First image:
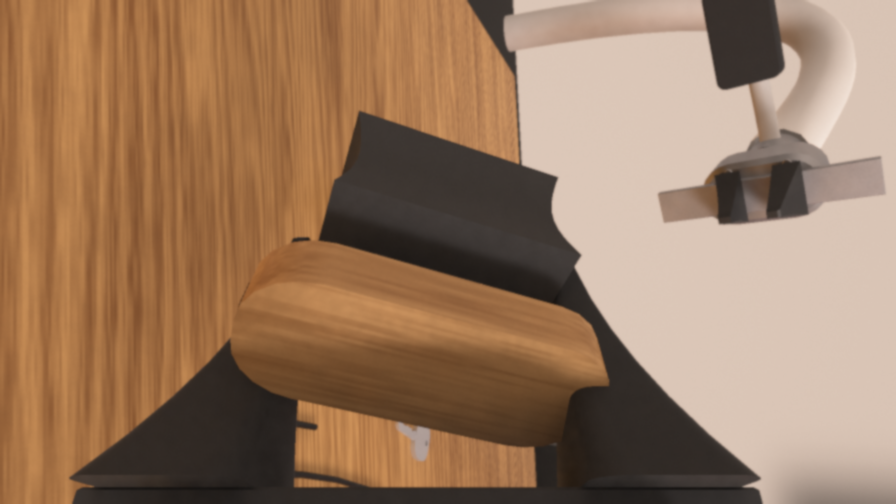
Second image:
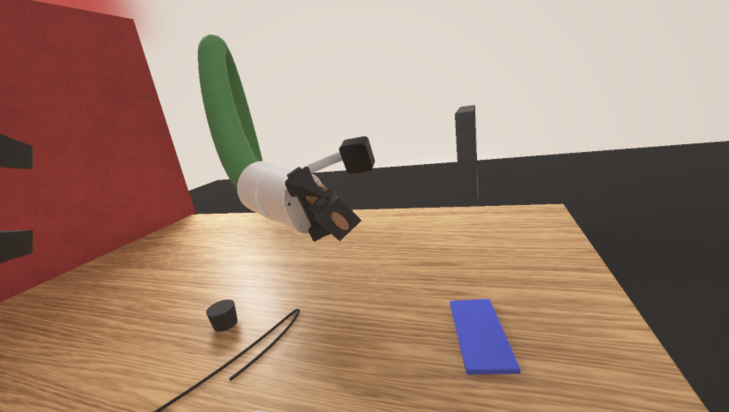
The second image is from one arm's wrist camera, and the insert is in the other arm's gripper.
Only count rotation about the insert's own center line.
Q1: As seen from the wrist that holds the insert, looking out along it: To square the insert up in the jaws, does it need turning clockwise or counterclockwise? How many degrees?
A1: Counterclockwise, 20°
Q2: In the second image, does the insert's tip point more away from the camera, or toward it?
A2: Toward
